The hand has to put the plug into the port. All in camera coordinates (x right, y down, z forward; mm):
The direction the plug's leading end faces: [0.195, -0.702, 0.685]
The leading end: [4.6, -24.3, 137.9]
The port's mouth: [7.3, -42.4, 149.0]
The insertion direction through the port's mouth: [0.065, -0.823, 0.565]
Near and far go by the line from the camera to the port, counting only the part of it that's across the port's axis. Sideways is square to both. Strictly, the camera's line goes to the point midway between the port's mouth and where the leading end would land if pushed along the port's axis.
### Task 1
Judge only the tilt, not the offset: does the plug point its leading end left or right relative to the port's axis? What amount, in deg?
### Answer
8° right
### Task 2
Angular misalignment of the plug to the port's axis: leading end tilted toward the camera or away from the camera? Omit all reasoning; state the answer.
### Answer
Away
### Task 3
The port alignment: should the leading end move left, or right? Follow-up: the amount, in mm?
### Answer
1.3 mm right
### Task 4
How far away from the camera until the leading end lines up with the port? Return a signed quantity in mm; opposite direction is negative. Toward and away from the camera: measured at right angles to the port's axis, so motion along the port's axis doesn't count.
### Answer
-1.0
